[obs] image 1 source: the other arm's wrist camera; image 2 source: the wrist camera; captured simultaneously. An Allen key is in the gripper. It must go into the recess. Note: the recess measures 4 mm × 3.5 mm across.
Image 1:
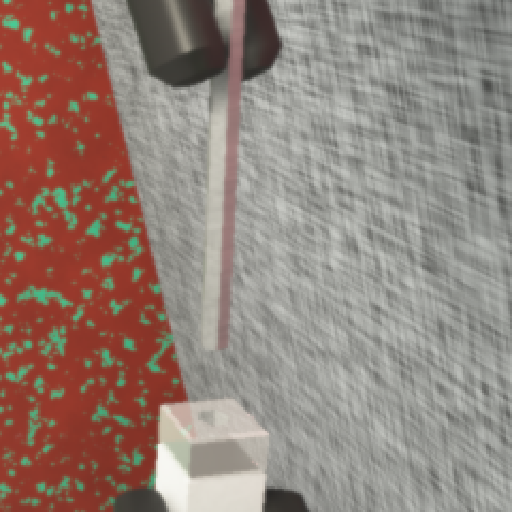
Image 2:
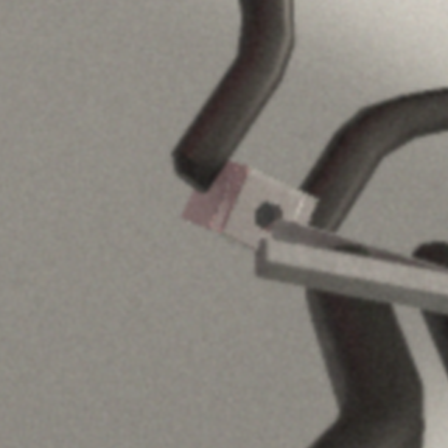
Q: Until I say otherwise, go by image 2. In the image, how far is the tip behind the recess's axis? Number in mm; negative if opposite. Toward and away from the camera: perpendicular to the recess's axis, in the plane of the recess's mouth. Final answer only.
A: -0.2
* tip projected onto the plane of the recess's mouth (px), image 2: x=264, y=226
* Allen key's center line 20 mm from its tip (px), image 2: x=341, y=252
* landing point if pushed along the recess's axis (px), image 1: x=209, y=412
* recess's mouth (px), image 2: x=268, y=216
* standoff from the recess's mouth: 8.8 mm
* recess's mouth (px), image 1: x=213, y=417
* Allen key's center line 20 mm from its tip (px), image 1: x=221, y=182
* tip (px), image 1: x=214, y=345

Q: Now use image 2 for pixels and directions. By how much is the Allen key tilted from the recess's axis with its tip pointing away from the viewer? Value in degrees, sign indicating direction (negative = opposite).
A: -2

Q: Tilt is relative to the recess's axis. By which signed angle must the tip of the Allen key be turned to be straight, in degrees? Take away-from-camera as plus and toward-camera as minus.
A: +2°

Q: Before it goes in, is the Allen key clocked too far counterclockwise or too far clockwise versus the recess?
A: counterclockwise

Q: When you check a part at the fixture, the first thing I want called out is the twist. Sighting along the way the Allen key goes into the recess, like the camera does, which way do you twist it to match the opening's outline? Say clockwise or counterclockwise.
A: clockwise
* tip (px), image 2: x=283, y=232
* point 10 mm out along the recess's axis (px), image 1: x=219, y=340

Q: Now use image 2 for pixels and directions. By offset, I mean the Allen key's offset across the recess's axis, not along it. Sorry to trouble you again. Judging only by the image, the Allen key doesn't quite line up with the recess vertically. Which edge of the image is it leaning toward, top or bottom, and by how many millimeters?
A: Bottom, 1.3 mm

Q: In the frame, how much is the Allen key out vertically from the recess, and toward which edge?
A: 1.3 mm, toward the bottom edge

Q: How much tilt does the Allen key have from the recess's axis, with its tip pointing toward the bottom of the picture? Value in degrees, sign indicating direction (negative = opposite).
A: 0

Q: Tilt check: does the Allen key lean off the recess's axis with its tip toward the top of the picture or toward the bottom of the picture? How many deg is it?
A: 0°
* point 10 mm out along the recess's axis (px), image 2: x=291, y=223
